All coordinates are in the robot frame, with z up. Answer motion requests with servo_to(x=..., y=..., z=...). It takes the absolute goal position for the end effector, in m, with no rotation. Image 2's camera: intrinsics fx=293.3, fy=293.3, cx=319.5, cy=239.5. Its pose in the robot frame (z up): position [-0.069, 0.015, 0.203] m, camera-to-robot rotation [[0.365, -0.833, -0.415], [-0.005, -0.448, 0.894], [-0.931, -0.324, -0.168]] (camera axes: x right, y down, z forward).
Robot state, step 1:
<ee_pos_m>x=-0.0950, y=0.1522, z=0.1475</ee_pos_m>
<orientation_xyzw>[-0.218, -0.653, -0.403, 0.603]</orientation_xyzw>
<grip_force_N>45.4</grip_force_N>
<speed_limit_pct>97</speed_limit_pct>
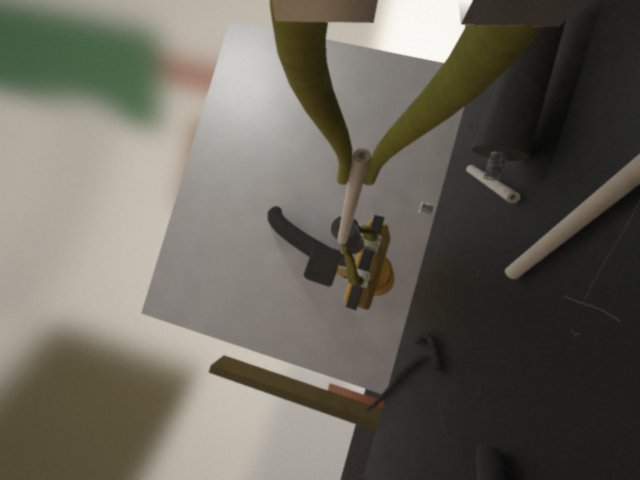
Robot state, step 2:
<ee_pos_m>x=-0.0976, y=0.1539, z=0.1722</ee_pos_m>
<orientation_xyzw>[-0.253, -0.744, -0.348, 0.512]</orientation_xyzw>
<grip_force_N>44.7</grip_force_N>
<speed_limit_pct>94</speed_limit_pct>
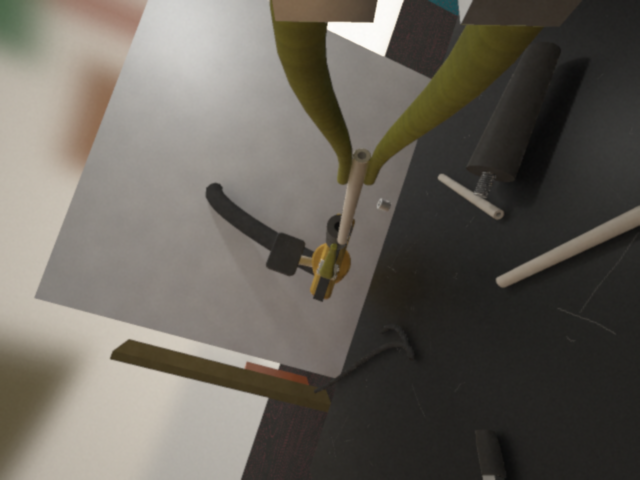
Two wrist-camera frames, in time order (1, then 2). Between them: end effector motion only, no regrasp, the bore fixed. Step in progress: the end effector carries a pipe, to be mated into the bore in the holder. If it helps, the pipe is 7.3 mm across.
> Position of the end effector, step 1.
x=-0.0950, y=0.1522, z=0.1475
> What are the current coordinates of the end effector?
x=-0.0976, y=0.1539, z=0.1722
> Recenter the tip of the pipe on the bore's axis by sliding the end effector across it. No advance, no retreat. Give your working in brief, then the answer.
Now at x=-0.0976, y=0.1539, z=0.1722
Move by x=0.0093, y=0.0084, z=0.0049
x: -0.0976 + 0.0093 = -0.0883
y: 0.1539 + 0.0084 = 0.1623
z: 0.1722 + 0.0049 = 0.1771
Final answer: servo_to(x=-0.0883, y=0.1623, z=0.1771)
